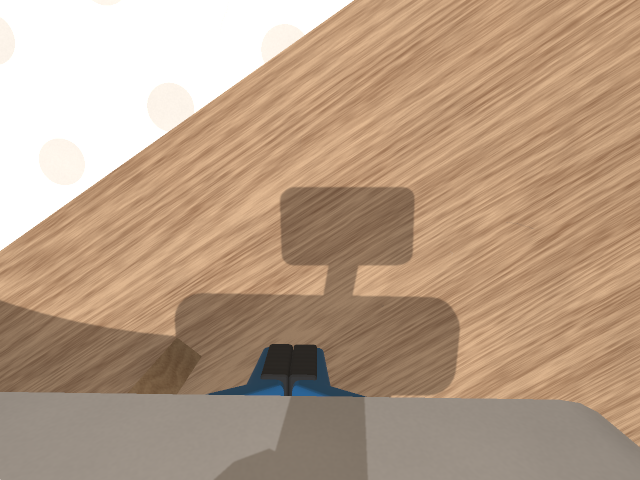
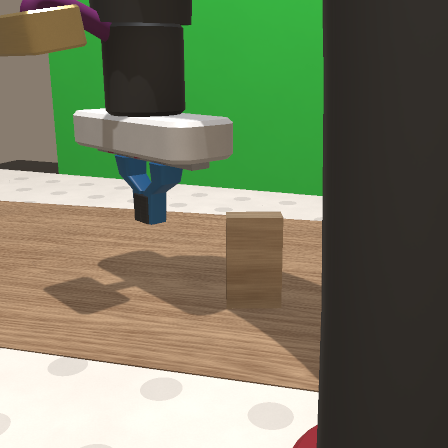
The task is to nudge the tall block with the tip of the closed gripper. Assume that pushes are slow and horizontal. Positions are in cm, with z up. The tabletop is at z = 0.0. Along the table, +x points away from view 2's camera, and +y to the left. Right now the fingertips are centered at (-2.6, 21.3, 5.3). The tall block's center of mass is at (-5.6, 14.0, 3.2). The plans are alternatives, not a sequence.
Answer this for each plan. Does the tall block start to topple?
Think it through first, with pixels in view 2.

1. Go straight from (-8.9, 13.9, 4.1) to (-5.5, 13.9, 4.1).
Center of mass: (253, 260)
Path: (257, 264) to (254, 247)
The push is 4.1 cm up, and the edge of the base is 0.8 cm past the center of mass.
Tipping takes table friction over about 0.2, and most tables have more.
Answer: Yes.

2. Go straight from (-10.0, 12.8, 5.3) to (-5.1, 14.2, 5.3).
Center of mass: (253, 260)
Path: (277, 251) to (250, 228)
The push is 5.3 cm up, and the edge of the base is 0.9 cm past the center of mass.
Tipping takes table friction over about 0.2, and most tables have more.
Answer: Yes.
